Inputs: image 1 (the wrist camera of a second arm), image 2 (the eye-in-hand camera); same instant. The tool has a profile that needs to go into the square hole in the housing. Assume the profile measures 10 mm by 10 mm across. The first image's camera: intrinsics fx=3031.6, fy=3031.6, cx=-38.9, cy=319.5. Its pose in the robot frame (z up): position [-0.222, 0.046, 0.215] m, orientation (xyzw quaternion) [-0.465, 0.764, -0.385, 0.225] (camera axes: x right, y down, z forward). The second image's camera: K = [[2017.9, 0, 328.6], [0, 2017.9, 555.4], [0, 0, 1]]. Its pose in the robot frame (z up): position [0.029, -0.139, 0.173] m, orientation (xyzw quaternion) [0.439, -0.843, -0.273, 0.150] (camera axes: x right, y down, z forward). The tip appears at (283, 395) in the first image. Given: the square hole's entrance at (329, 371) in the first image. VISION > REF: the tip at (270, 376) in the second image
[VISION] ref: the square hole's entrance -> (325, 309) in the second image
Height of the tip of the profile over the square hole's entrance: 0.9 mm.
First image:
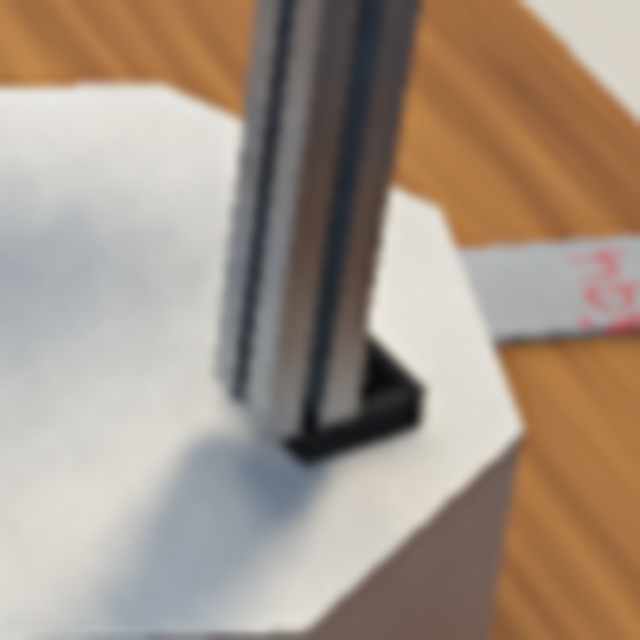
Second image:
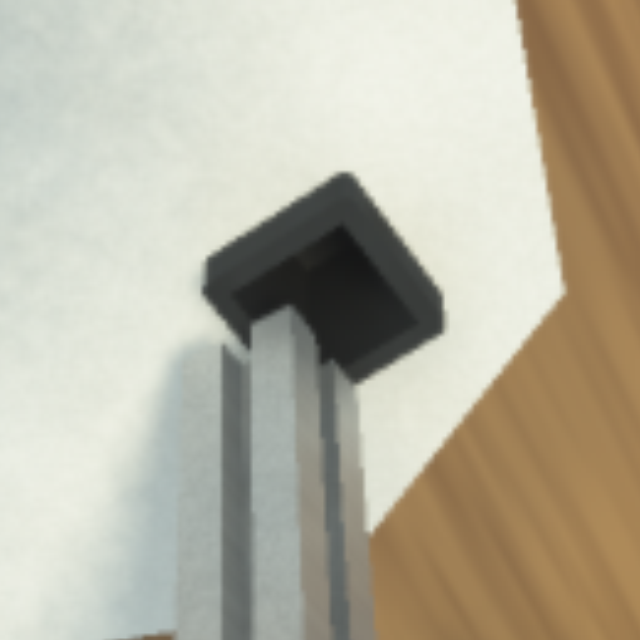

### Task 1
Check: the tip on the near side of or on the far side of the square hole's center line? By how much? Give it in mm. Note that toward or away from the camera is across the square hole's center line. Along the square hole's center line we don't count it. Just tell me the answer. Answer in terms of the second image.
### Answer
far side, 5.6 mm
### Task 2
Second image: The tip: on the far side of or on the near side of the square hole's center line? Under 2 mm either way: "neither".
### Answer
far side
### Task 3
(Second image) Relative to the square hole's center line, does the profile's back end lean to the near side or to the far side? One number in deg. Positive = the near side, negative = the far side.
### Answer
-6
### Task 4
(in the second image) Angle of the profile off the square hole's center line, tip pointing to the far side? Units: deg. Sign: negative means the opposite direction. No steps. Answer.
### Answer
-6
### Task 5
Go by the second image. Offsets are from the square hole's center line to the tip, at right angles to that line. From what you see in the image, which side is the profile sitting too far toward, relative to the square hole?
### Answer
The left
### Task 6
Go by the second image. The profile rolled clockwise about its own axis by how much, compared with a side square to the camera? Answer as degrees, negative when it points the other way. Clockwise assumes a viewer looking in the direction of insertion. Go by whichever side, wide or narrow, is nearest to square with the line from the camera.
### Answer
-31
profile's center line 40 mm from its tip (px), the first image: (329, 66)
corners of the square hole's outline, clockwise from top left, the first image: (253, 356), (344, 326), (406, 386), (313, 417)
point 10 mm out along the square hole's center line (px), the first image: (338, 287)
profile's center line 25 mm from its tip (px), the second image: (275, 595)
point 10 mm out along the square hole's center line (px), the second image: (326, 376)
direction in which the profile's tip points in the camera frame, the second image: [-0.04, -0.68, 0.74]
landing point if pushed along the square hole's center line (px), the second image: (270, 370)
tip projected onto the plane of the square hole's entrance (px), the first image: (282, 402)
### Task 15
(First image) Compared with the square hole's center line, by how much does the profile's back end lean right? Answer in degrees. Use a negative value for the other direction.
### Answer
2
